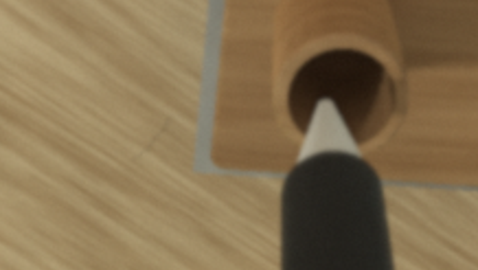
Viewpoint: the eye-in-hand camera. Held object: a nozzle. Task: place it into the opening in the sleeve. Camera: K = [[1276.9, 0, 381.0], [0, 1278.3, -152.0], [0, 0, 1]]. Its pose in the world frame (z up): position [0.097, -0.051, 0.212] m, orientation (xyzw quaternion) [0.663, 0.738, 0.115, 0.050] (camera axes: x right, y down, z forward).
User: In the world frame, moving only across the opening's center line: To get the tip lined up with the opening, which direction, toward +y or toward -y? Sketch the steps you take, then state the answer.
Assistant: Move to the right ≈ 2.3 mm, along [-0.20, 0.98, 0.00]
Move further from the camera ≈ -0.8 mm, along [0.98, 0.20, 0.00]
y: 2.3 × 0.98 + -0.8 × 0.2 = 2.1 mm
Answer: +y
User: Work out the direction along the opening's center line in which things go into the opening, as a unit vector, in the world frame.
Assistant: [0.00, 0.00, -1.00]
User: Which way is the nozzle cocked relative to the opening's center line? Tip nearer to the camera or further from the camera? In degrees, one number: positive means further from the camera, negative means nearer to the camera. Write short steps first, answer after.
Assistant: If it were straight, the nozzle would be seen about 25° from end-on
It's seen about 26° from end-on
Its back end leans 26 - 25 = 1° further from the camera, so its tip points nearer to the camera
Answer: -1
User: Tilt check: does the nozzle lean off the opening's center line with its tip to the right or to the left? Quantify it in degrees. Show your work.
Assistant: Tip at [325, 106]
30 mm back along its center line: [333, 218]
If it were straight, that would be at [335, 217]
The difference has a component of 1.7 px to the left
At about 8.53 px/mm, that's 1.7 / 8.53 = 0.2 mm
Its back end leans asin(0.2 / 30) = 0° that way
Answer: 0 degrees
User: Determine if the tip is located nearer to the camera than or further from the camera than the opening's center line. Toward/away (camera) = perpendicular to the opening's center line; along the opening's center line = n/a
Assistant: Further
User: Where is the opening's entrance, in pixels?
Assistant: [341, 98]
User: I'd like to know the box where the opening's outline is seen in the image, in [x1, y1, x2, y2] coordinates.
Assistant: [287, 47, 395, 148]
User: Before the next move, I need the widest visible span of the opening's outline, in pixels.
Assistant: 109
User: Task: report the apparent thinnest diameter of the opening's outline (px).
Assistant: 100
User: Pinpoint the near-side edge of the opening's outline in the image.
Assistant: [336, 48]
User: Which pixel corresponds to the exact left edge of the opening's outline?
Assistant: [287, 104]
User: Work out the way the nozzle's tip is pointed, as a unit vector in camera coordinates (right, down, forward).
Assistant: [-0.07, -0.24, 0.97]
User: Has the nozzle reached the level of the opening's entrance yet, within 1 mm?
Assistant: Yes
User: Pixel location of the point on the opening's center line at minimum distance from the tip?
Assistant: [341, 99]
